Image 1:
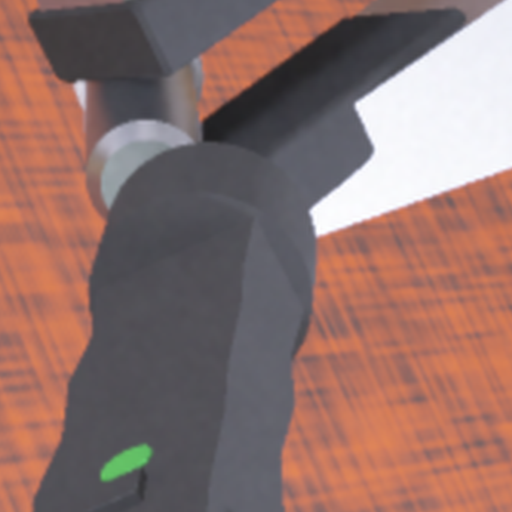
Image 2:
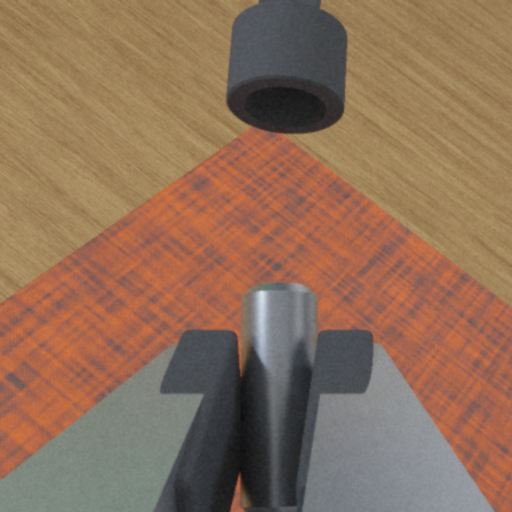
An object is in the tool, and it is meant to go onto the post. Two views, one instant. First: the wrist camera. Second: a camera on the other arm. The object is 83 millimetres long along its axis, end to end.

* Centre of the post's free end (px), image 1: (147, 184)
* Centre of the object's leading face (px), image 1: (211, 243)
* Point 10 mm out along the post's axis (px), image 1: (150, 225)
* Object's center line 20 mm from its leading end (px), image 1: (190, 349)
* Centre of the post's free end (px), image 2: (279, 288)
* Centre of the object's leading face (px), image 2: (285, 108)
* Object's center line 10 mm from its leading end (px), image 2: (289, 42)
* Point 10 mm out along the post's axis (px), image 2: (279, 216)
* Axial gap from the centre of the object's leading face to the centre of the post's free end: 23.5 mm
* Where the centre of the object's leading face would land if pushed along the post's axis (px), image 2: (285, 280)
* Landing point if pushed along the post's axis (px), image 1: (197, 143)
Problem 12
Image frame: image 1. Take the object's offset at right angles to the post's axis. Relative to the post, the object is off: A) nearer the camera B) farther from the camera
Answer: A
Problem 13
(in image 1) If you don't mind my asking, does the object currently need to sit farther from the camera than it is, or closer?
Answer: farther
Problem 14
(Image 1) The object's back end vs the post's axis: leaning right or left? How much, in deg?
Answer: 7° left
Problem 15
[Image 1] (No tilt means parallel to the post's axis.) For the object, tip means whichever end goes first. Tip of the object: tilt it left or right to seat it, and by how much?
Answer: Left by 7°
